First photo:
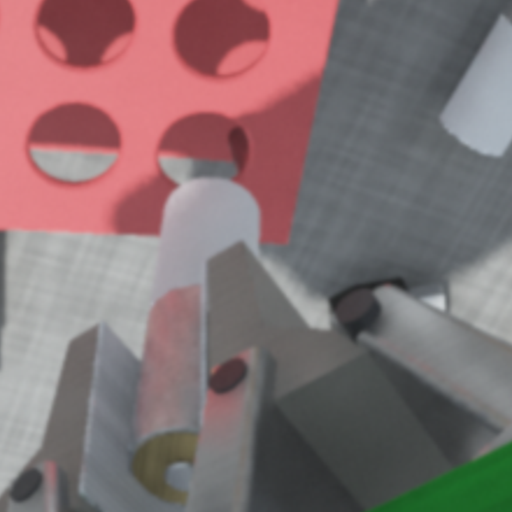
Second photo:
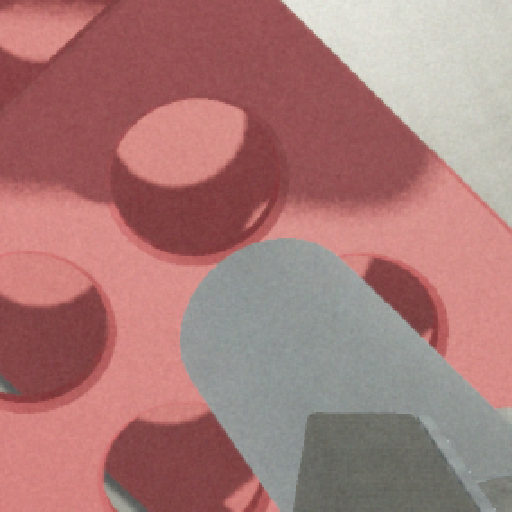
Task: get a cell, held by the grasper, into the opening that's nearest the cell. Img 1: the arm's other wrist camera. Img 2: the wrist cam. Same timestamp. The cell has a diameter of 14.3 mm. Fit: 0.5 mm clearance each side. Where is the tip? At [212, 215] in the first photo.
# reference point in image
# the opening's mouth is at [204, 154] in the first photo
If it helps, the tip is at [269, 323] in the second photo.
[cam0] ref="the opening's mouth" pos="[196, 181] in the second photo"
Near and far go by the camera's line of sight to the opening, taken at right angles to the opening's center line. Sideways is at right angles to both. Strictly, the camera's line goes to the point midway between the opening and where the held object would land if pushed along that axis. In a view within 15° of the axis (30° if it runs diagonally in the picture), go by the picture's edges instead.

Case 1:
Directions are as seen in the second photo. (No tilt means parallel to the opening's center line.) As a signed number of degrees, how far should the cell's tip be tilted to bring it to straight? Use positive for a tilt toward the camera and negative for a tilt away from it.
-7°
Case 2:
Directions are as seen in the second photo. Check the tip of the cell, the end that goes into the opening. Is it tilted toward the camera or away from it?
Toward the camera
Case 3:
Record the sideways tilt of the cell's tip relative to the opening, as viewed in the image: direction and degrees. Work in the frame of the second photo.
Left, 9°
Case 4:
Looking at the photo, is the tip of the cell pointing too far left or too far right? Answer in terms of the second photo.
It's pointing too far left.
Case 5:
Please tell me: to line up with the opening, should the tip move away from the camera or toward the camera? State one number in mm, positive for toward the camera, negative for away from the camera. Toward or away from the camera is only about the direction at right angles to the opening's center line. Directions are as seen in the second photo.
1
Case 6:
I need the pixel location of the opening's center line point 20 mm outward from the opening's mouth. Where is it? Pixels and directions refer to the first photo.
[217, 217]
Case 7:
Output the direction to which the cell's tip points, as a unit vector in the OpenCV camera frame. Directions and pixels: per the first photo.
[0.03, -0.70, 0.71]
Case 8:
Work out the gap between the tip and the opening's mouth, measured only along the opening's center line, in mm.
21
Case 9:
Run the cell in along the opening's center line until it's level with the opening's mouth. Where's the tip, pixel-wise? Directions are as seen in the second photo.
[198, 194]
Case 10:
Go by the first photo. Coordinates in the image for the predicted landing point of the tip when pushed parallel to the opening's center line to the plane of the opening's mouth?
[199, 150]
